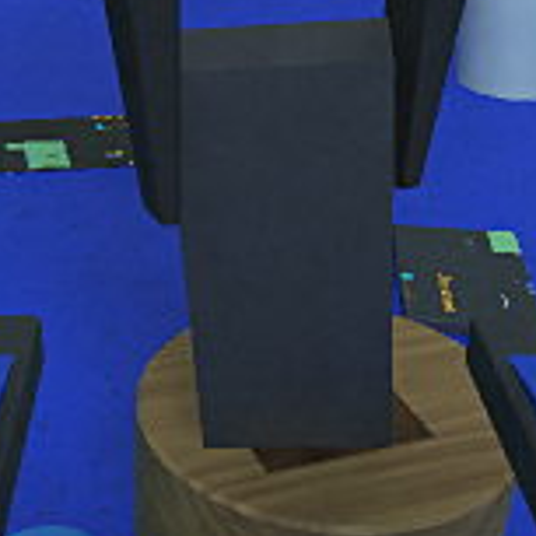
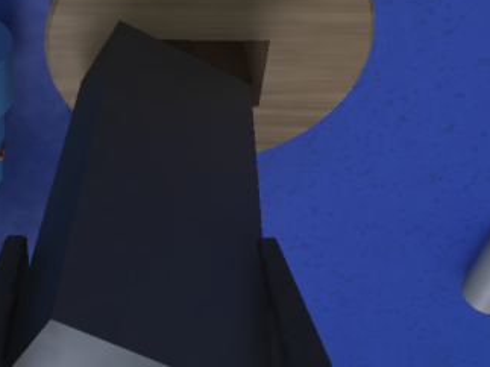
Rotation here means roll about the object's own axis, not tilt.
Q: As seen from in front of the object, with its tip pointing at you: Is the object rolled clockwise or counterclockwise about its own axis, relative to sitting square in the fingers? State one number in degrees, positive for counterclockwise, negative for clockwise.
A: +27
